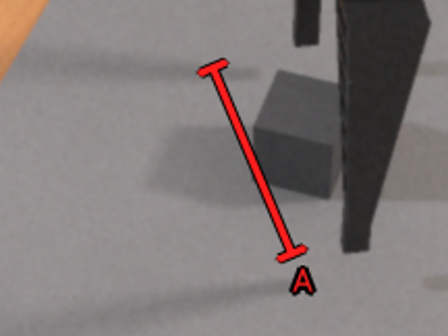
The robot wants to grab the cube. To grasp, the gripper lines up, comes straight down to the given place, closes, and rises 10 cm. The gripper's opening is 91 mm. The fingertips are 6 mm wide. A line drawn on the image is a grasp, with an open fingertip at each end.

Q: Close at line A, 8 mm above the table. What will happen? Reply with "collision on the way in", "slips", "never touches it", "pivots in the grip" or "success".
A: slips
